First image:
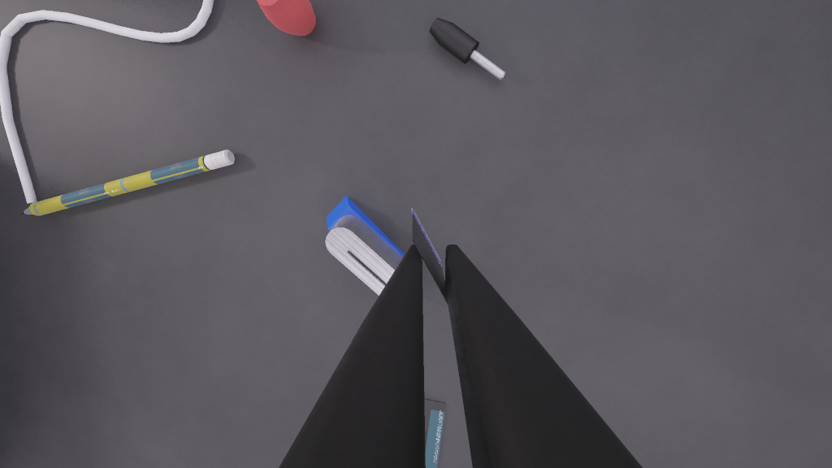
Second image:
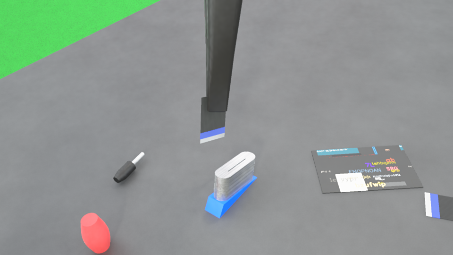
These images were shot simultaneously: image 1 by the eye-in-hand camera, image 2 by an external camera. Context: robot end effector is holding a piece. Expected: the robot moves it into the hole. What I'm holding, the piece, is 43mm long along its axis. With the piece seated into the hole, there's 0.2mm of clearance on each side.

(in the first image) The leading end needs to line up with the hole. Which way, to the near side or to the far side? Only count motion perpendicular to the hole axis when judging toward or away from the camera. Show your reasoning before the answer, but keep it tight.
The first image: leading end at (426, 234), hole at (369, 270)
The second image: leading end at (212, 139), hole at (237, 164)
Let g be the gap along the axis, d the offset away from the first image's camera, and s the offset to the right in the first image
s ≈ 21.3 mm
In the first image it looks -20.9 mm out along the axis: 0.38 g + 0.91 d - 0.14 s = -20.9
In the second image it looks 19.7 mm out along the axis: 0.82 g + 0.01 d + 0.57 s = 19.7
Solving: g = 9.5 mm, d = -23.7 mm
Answer: Far side

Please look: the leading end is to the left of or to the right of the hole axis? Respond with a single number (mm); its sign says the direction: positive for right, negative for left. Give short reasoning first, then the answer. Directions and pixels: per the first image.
Leading end at (426, 234), hole at (369, 270)
Gap along the axis ≈ 9.4 mm
Pushed straight in, it lands at (426, 228)
Its miss has a component of 48.5 px right
Scale that way ≈ 2.28 px/mm
Offset = 48.5 / 2.28 = 21.3 mm
Answer: 21.3

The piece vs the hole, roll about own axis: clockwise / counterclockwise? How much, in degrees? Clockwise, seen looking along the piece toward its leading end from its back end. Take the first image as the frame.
18° clockwise

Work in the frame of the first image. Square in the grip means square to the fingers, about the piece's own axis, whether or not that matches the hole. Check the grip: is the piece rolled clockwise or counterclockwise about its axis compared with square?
Counterclockwise

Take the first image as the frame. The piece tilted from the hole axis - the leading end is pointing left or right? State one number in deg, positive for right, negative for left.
-1

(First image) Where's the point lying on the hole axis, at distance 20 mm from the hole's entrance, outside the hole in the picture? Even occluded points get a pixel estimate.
(363, 288)

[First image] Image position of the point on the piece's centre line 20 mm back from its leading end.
(428, 250)

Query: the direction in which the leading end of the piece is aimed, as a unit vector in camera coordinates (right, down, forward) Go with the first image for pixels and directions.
[-0.01, -0.28, 0.96]

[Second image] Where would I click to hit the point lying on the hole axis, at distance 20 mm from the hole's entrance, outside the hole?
(238, 144)

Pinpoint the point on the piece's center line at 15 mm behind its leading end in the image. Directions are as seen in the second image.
(213, 124)

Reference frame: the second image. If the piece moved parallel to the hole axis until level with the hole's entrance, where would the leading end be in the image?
(211, 148)

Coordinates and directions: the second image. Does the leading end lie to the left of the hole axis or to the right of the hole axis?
Left

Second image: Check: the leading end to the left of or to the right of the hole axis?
Left
